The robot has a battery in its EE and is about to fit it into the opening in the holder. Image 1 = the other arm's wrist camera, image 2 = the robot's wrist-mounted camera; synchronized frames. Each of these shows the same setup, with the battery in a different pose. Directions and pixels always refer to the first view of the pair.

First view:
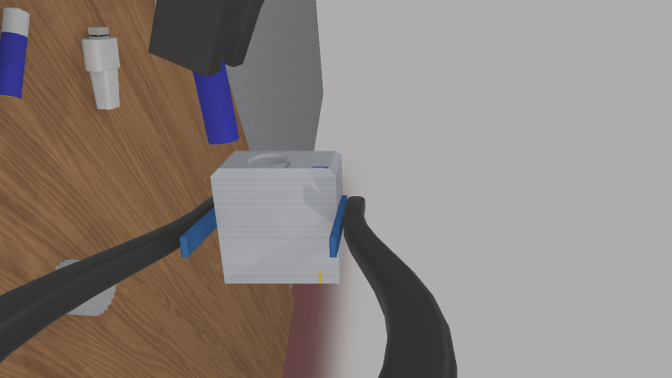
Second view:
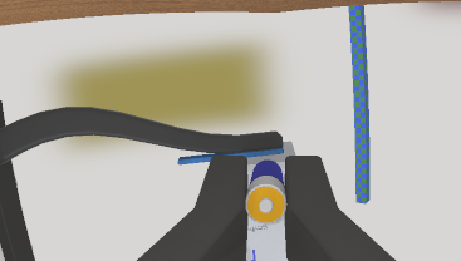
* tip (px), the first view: (224, 140)

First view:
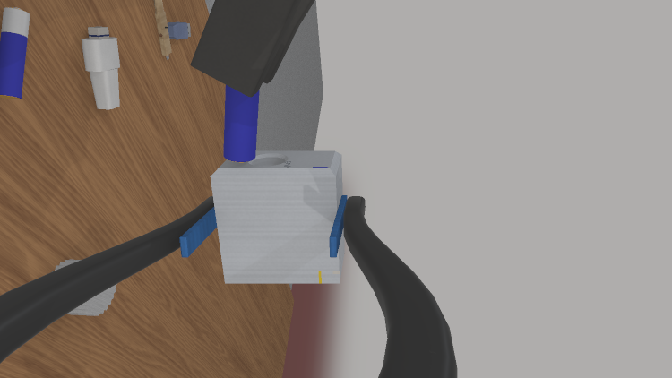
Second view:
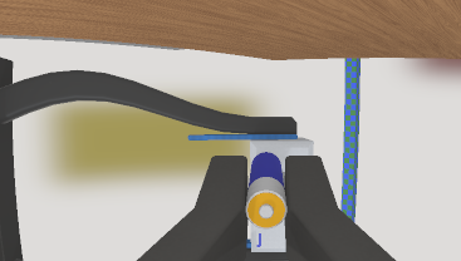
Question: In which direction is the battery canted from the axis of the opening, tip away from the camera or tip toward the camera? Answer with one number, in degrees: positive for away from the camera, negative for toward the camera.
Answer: 4
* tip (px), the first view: (239, 157)

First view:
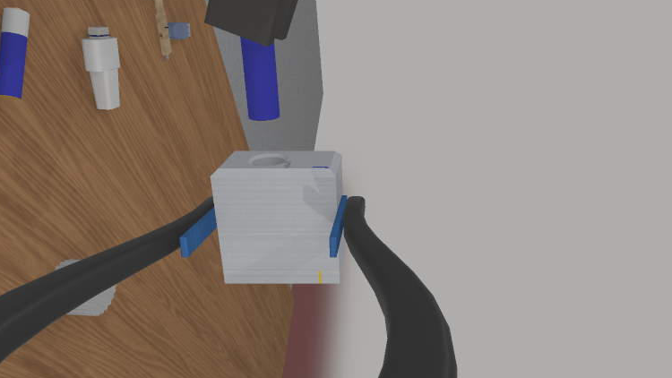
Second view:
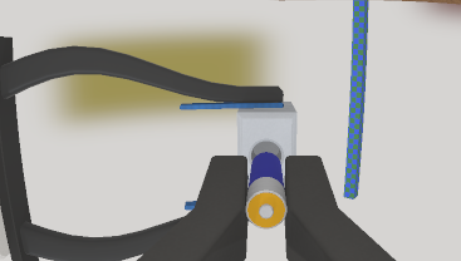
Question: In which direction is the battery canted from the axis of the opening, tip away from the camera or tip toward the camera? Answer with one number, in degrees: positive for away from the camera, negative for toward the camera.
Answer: 0
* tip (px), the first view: (264, 117)
